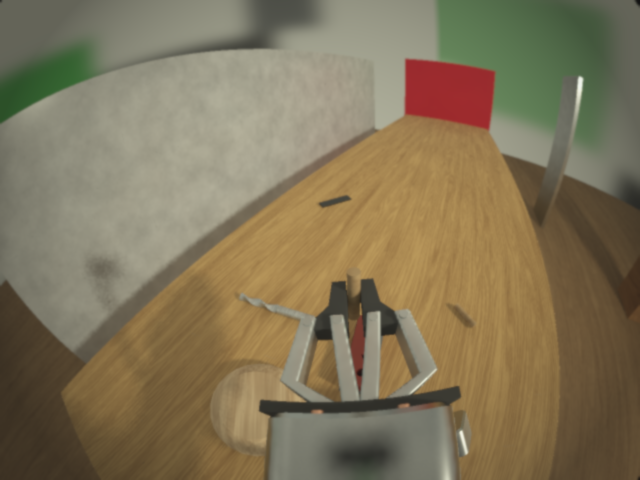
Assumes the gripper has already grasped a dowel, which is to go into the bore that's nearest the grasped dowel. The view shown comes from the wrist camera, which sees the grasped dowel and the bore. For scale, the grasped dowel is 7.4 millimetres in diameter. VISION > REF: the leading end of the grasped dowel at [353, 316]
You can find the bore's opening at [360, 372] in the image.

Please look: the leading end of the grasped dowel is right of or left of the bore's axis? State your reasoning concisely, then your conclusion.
Tip at [353, 316], bore at [360, 372]
Gap along the axis ≈ 89.8 mm
Pushed straight in, it lands at [357, 372]
Its miss has a component of 3.4 px left
Scale that way ≈ 1.12 px/mm
Offset = 3.4 / 1.12 = 3.0 mm
Final answer: left

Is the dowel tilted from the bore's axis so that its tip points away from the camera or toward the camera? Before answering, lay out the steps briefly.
If it were straight, the dowel would be seen about 36° from end-on
It's seen about 41° from end-on
Its rear end leans 41 - 36 = 5° away from the camera, so its tip points toward the camera
Final answer: toward

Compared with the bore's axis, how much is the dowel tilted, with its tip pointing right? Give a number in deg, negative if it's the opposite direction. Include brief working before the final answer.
Tip at [353, 316]
30 mm back along its center line: [353, 279]
If it were straight, that would be at [351, 282]
The difference has a component of 2.7 px right
At about 1.89 px/mm, that's 2.7 / 1.89 = 1.4 mm
Its rear end leans asin(1.4 / 30) = 3° that way, so its tip points left
Final answer: -3

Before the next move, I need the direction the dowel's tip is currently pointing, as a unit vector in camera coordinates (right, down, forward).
[0.09, 0.85, 0.52]
